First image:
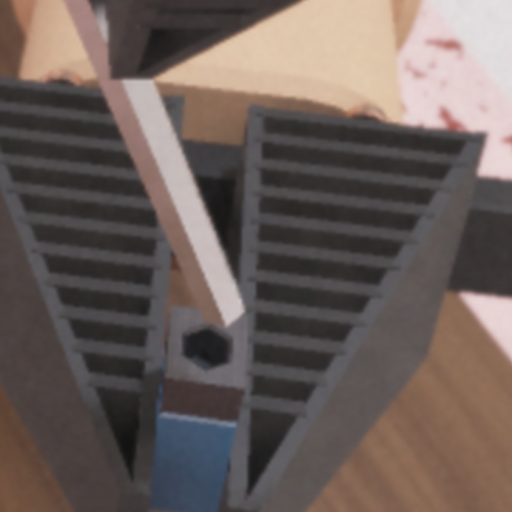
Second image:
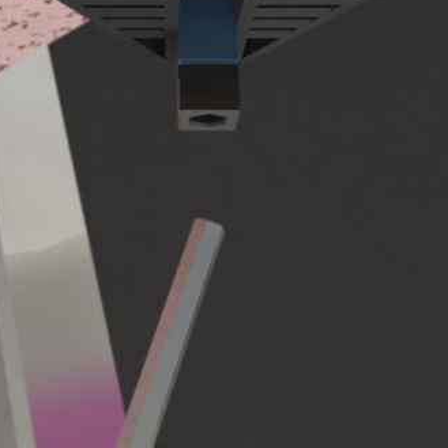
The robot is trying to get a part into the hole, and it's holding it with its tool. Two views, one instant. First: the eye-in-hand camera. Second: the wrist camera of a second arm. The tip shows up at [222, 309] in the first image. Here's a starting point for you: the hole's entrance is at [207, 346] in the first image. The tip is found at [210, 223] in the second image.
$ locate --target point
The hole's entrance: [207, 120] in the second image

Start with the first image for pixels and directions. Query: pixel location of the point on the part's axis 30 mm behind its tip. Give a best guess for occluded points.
[118, 62]

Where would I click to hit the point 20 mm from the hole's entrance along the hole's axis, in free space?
[234, 204]

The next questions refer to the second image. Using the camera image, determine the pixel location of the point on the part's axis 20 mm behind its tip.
[149, 402]

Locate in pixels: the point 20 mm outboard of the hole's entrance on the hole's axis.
[211, 300]

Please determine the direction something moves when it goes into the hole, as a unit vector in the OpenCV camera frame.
[0.00, -0.91, 0.41]

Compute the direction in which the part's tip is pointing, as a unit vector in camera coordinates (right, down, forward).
[0.34, -0.87, 0.36]

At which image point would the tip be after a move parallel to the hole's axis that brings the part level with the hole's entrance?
[208, 130]

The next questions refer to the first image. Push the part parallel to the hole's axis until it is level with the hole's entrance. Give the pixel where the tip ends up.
[208, 384]

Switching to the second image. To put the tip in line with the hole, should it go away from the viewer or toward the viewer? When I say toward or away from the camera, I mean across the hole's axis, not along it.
Toward

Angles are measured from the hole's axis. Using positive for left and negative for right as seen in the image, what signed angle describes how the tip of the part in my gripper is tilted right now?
-20°

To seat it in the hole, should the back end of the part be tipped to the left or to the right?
right

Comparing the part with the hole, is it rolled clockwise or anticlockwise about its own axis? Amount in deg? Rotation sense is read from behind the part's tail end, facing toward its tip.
Anticlockwise, 14°
